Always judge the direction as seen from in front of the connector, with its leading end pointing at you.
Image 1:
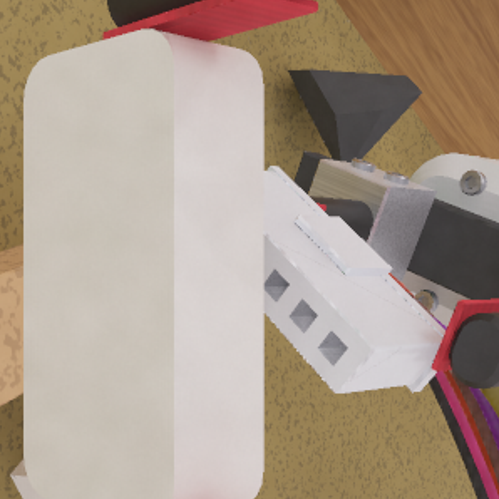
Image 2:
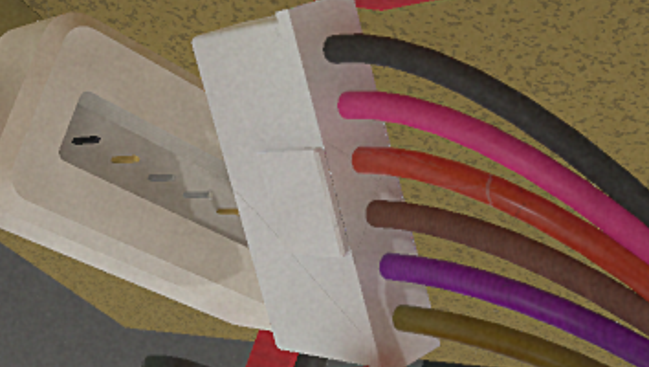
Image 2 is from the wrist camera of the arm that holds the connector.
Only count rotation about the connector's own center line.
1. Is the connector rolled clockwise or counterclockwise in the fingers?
Clockwise

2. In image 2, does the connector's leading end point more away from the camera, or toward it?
Away
